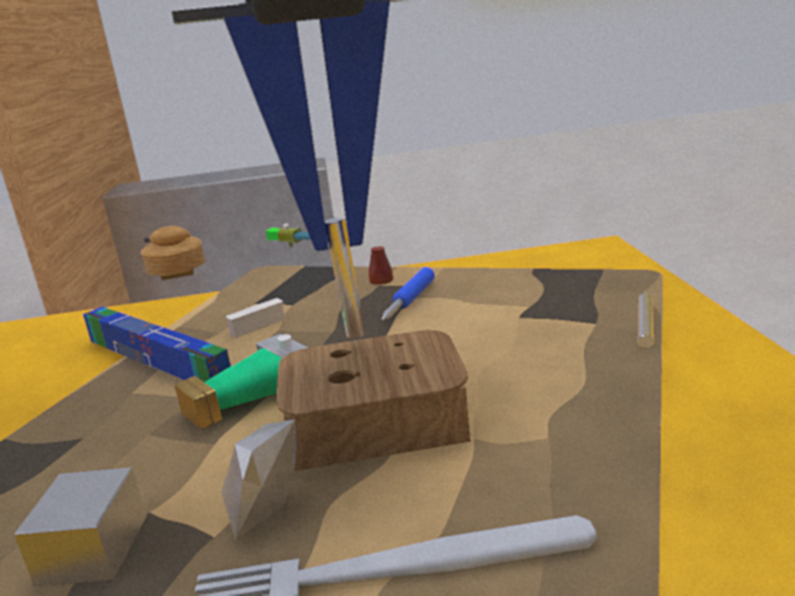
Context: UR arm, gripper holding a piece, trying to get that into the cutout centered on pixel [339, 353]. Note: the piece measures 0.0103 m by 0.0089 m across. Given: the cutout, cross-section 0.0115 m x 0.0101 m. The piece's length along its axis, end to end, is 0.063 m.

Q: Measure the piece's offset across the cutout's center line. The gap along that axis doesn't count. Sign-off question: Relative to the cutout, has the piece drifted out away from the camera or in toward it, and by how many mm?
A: Out away from the camera, 5.9 mm

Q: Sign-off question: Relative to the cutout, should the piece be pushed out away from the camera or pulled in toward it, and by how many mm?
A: In toward the camera, 5.9 mm

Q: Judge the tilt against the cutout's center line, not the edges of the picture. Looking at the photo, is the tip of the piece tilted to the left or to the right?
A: To the right.

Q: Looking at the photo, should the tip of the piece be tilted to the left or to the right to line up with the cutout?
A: To the left.

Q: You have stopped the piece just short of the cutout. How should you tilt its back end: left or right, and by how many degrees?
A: Right, 2°

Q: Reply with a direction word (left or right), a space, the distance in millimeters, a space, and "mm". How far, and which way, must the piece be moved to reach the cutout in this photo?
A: left 9.8 mm

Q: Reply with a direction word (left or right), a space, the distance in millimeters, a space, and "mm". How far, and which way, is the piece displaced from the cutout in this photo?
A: right 9.8 mm
